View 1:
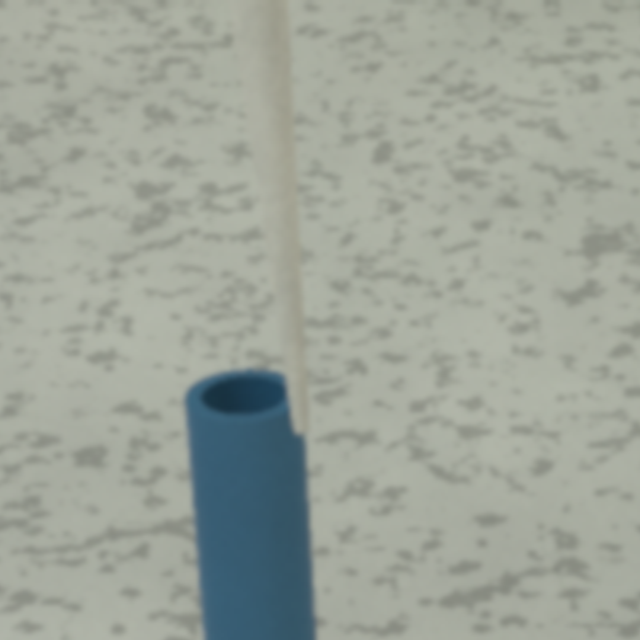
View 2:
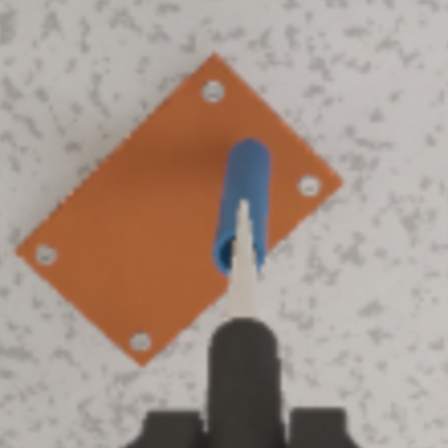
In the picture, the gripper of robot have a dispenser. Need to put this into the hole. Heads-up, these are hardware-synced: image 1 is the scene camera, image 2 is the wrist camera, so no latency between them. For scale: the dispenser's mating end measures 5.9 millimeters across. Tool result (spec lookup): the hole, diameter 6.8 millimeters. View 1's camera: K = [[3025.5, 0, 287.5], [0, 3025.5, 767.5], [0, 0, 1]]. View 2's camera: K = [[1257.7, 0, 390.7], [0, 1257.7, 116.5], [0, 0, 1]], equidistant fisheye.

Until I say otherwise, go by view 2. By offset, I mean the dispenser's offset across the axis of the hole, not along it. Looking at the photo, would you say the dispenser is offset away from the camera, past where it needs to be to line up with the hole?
No

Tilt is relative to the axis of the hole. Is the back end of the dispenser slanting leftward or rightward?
It slants rightward.
